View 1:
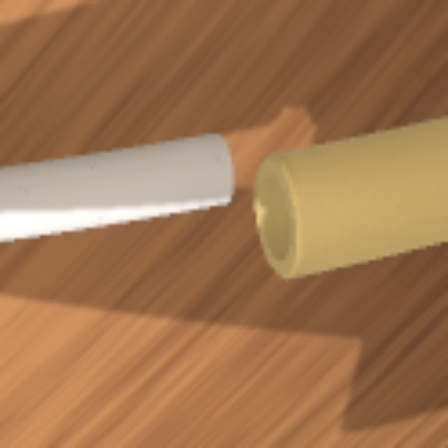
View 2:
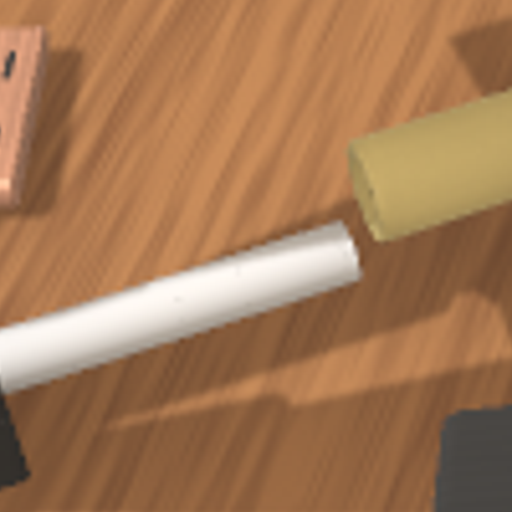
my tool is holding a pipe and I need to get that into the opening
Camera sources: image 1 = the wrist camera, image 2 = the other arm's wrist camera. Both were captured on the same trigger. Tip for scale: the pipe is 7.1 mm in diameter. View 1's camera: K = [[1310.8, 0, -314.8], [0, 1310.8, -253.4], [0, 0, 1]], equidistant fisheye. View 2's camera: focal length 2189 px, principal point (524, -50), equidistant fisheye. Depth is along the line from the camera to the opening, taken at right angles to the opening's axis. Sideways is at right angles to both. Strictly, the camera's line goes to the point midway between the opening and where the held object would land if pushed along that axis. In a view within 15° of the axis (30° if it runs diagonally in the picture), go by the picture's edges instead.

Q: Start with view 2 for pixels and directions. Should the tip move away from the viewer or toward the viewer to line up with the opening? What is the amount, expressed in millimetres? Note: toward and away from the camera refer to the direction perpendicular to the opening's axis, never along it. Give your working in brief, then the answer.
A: View 2: tip at (349, 250), opening at (363, 192)
View 1: tip at (221, 168), opening at (274, 217)
Let g be the gap along the axis, d the offset away from view 2's camera, and s the offset downward in view 2
s ≈ 5.7 mm
In view 2 it looks 3.6 mm out along the axis: 0.98 g + 0.17 d = 3.6
In view 1 it looks -5.9 mm across the axis (down is positive): -0.99 d + 0.13 s = -5.9
Solving: g = 2.5 mm, d = 6.7 mm
Answer: toward, 6.7 mm
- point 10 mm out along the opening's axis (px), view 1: (174, 237)
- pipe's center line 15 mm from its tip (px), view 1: (75, 193)
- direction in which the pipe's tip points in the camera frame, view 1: [0.99, -0.12, -0.06]
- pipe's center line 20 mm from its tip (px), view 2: (183, 304)
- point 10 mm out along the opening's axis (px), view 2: (279, 219)
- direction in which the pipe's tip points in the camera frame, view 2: [0.92, -0.28, 0.28]
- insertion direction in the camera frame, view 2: [0.92, -0.28, 0.28]
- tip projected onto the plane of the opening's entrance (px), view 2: (370, 243)
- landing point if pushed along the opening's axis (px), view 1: (244, 163)
